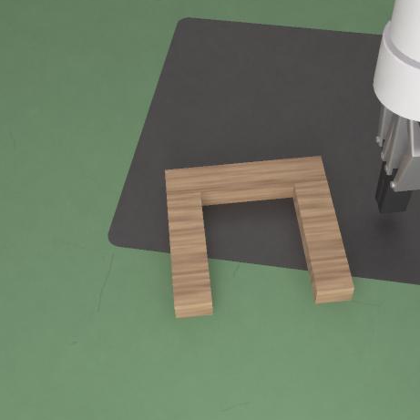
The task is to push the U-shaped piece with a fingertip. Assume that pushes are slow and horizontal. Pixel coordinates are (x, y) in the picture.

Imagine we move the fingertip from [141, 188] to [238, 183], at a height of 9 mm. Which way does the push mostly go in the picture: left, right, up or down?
right

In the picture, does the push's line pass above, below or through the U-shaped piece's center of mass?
Above it

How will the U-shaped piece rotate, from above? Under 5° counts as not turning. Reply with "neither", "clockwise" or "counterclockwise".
clockwise
